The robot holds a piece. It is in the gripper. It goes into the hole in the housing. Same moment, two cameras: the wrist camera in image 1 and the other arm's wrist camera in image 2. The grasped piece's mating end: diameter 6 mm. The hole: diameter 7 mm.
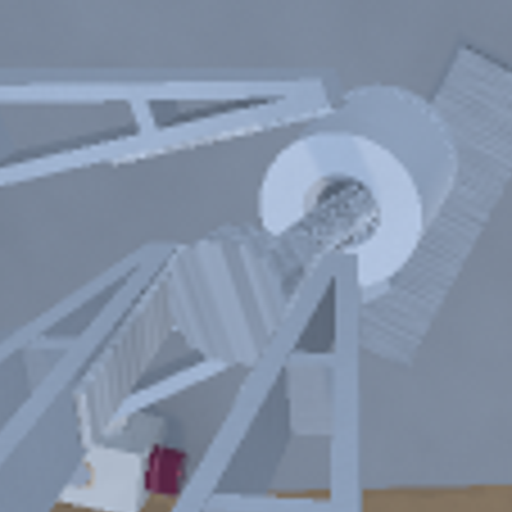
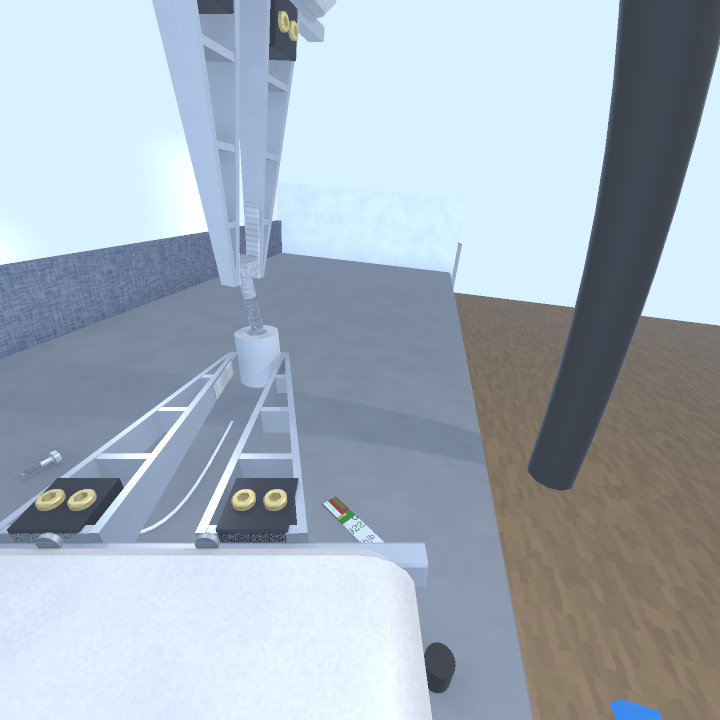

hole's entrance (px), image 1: (340, 211)
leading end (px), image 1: (358, 208)
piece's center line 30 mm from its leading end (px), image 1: (246, 289)
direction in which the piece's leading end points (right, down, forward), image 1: [0.24, -0.34, 0.91]
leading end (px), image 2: (257, 328)
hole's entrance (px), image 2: (256, 332)
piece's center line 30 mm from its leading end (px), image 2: (243, 269)
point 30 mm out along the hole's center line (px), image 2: (248, 268)
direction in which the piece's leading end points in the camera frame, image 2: [0.05, 0.82, 0.56]
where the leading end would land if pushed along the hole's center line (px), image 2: (257, 330)
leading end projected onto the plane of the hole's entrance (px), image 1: (359, 206)
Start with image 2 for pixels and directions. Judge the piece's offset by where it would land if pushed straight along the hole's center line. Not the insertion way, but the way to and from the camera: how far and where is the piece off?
2.5 mm too far from the camera
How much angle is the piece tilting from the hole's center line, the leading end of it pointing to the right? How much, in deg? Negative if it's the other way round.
6
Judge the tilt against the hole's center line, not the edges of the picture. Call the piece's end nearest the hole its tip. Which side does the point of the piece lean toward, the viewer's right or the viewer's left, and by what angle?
The viewer's right, 6°
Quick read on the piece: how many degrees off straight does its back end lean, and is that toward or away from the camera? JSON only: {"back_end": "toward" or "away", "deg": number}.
{"back_end": "toward", "deg": 8}
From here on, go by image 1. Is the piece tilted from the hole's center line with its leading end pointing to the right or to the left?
right
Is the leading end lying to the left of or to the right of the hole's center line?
right
